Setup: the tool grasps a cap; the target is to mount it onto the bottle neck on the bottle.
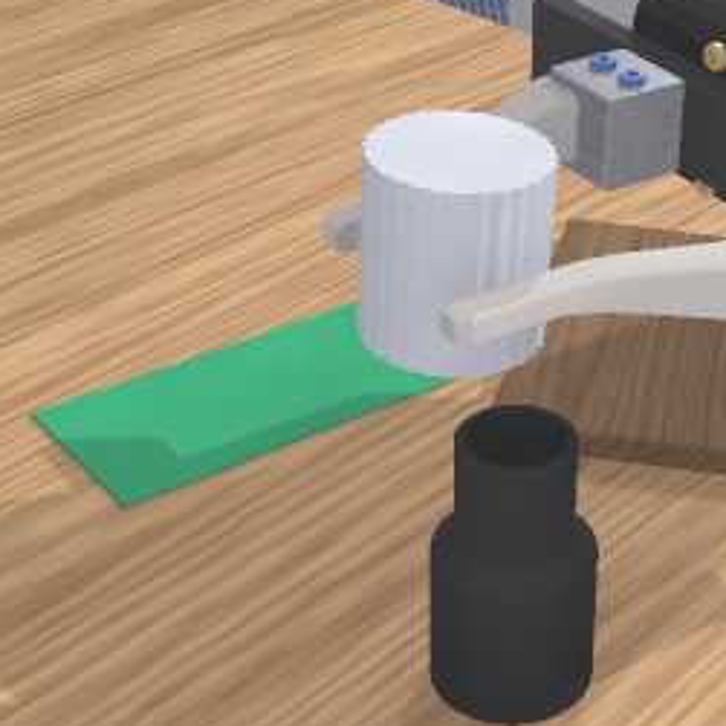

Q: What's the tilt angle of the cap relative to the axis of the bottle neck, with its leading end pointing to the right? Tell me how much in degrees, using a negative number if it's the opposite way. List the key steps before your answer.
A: Leading end at (451, 329)
30 mm back along its center line: (460, 151)
If it were straight, that would be at (451, 152)
The difference has a component of 9.5 px to the right
At about 6.94 px/mm, that's 9.5 / 6.94 = 1.4 mm
Its upper end leans asin(1.4 / 30) = 3° that way, so its leading end points to the left
Answer: -3

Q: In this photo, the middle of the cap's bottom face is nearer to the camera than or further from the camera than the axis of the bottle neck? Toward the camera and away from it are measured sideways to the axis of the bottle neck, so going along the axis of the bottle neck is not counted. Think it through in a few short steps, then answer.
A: Leading end at (451, 329), bottle neck at (516, 437)
Gap along the axis ≈ 30.5 mm
Pushed straight on, it lands at (451, 489)
Its miss has a component of 52.9 px nearer to the camera
Scale that way ≈ 3.47 px/mm
Offset = 52.9 / 3.47 = 15.2 mm
Answer: Nearer

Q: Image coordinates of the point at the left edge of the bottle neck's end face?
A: (456, 436)

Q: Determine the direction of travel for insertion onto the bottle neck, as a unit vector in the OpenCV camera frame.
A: [-0.07, 0.85, 0.53]

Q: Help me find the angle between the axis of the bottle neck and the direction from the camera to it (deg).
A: 56 degrees

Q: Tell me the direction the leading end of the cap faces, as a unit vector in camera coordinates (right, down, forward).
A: [-0.11, 0.85, 0.51]
